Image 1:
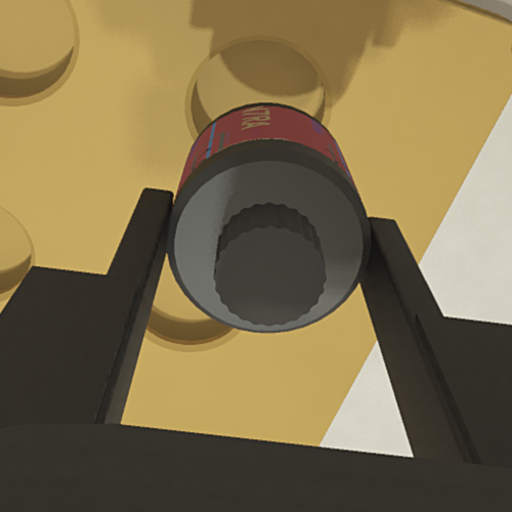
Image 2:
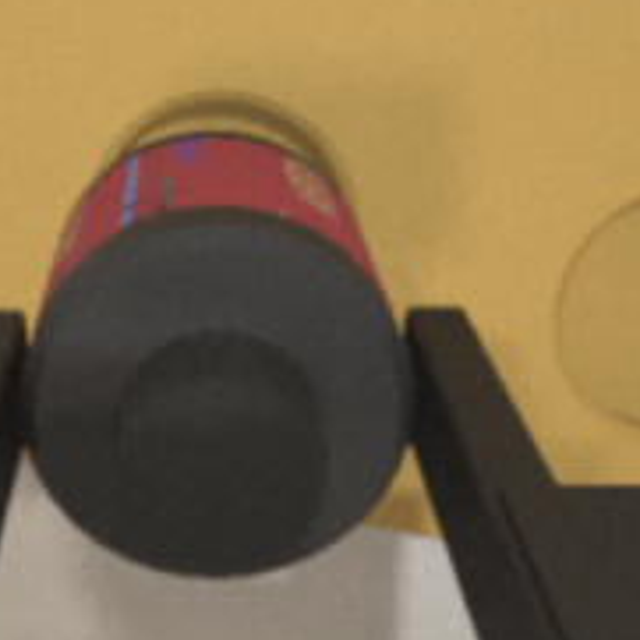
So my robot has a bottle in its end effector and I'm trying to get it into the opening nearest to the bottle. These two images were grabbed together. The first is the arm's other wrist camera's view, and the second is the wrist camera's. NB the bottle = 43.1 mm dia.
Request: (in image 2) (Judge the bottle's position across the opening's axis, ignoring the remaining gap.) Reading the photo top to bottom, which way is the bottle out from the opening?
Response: Toward the top

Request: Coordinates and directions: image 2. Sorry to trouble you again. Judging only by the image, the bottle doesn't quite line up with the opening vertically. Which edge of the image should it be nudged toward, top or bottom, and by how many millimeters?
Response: Bottom, 2.7 mm

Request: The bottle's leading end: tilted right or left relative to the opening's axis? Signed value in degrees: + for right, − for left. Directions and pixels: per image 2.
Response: -3

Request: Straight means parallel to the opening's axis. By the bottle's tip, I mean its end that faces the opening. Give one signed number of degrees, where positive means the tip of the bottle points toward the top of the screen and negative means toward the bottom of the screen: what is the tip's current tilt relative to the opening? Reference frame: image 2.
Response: 6

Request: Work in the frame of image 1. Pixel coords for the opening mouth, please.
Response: (258,109)

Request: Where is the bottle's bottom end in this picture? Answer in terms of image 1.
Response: (264,179)

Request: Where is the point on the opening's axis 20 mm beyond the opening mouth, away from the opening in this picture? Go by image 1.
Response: (261,133)

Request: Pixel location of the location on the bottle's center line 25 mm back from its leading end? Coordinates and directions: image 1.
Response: (266,216)

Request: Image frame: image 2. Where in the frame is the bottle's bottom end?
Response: (210,279)

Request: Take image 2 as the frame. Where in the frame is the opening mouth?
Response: (220,230)

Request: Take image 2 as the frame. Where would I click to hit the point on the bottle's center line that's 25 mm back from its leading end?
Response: (214,352)

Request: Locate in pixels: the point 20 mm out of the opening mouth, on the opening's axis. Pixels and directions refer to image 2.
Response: (216,256)

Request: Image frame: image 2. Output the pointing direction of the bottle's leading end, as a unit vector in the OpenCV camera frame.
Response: [0.01, -0.39, 0.92]

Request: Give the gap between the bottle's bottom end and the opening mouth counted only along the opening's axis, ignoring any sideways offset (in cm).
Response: 4.59

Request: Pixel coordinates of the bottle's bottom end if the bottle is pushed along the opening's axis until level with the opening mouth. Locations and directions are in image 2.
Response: (221,214)

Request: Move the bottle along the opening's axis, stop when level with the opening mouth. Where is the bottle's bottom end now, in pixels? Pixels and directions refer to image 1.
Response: (256,117)

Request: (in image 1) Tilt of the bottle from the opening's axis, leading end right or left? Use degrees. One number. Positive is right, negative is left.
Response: 1
